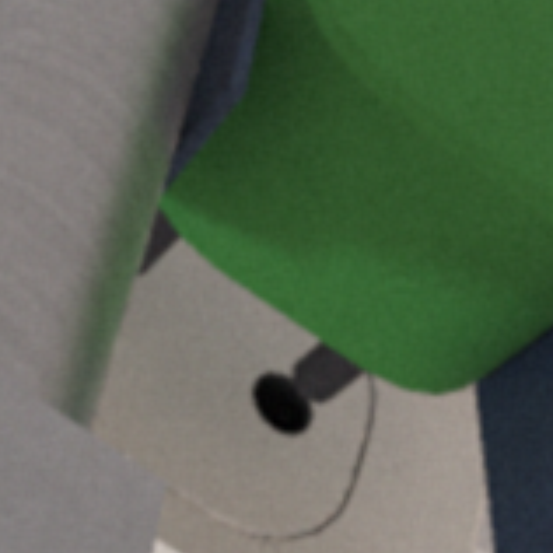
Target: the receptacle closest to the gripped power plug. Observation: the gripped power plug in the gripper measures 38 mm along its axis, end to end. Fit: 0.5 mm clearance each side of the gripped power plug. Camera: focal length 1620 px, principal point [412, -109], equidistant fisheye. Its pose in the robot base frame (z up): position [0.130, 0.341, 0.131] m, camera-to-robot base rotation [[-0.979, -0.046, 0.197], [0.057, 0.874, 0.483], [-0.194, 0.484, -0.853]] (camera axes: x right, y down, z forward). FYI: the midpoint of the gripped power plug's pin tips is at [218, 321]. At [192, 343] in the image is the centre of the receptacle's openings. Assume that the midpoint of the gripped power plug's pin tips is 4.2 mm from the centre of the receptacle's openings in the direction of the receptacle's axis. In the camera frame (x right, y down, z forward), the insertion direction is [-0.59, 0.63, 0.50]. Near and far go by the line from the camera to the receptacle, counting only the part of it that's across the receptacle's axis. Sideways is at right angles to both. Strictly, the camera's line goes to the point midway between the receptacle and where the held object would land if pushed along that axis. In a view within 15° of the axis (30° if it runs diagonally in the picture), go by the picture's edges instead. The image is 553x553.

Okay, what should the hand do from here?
It's lined up and straight, so guide it straight in.
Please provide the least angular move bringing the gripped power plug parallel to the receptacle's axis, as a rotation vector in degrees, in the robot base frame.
[0, 0, 0]
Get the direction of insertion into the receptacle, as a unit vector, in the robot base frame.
[0.65, 0.76, 0.00]
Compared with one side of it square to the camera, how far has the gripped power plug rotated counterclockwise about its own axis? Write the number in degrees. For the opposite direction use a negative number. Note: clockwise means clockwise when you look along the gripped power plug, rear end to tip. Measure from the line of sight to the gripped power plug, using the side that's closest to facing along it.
18.5
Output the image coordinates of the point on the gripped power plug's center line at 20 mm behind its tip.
[356, 196]
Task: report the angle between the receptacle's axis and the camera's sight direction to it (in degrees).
43.5 deg
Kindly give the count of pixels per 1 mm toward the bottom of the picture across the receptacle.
11.9
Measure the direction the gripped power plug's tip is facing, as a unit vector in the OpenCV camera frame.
[-0.59, 0.63, 0.50]
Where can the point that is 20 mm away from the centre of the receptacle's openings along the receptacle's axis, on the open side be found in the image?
[325, 222]
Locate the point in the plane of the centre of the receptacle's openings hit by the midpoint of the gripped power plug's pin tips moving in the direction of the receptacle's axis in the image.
[192, 345]
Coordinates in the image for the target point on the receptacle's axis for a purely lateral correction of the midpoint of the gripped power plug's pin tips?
[218, 319]
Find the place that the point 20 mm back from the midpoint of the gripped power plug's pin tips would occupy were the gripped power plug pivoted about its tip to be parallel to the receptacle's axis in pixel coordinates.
[357, 195]
